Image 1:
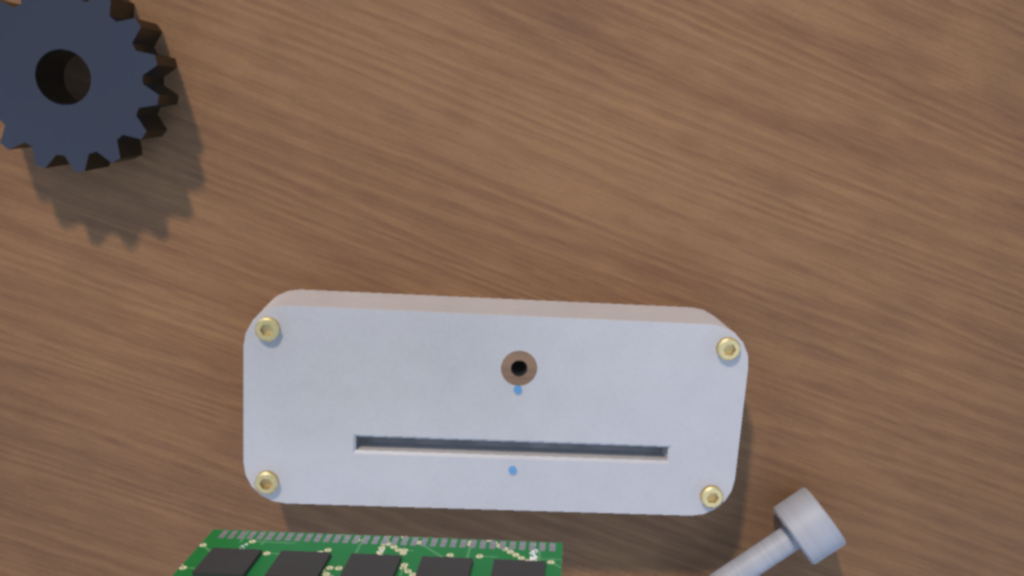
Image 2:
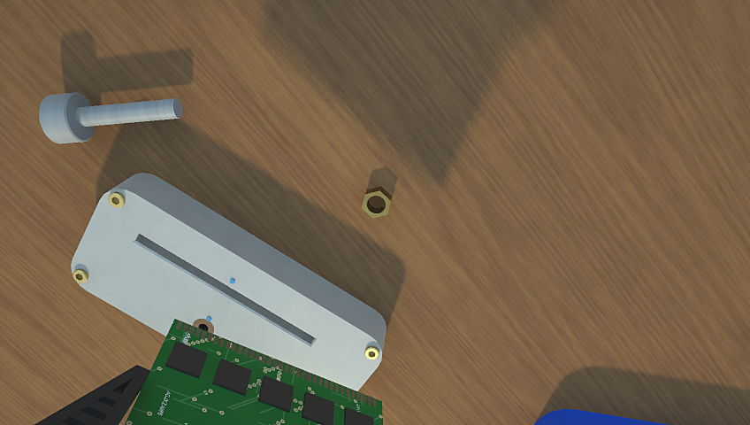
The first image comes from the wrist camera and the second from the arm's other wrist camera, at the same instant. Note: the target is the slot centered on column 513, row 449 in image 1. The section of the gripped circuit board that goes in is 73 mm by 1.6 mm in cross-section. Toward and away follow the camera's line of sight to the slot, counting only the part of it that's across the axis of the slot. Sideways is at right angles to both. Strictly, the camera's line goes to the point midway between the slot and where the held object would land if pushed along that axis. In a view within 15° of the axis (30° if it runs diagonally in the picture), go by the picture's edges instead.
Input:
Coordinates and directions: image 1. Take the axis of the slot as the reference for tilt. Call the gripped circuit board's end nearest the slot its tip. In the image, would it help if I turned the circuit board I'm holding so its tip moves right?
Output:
No

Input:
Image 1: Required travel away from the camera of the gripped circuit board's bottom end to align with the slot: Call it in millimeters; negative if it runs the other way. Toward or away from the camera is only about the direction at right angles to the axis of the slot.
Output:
-7.3

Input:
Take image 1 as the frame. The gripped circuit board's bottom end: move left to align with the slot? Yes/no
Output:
No

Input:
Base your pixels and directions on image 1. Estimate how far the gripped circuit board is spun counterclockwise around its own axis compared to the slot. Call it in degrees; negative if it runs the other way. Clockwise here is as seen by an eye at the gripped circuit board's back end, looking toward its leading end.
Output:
3.6

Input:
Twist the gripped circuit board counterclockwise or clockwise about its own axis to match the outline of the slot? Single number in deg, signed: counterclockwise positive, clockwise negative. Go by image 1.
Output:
-3.6

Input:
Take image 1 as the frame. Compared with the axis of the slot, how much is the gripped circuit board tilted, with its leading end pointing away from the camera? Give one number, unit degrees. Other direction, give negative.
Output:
0.5

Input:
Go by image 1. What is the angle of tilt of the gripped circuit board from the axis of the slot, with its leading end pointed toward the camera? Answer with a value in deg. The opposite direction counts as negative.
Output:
-0.5
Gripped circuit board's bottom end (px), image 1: (385, 539)
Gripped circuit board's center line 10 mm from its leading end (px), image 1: (374, 562)
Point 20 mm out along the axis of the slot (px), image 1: (519, 484)
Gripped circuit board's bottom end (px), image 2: (282, 363)
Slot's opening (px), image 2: (226, 290)
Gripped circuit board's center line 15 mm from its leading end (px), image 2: (276, 397)
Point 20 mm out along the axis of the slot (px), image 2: (206, 320)
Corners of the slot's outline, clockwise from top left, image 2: (138, 233), (314, 338), (310, 345), (134, 241)
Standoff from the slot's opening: 29.8 mm
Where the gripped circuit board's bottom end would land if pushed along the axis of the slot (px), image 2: (302, 313)
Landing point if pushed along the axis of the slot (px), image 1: (394, 480)
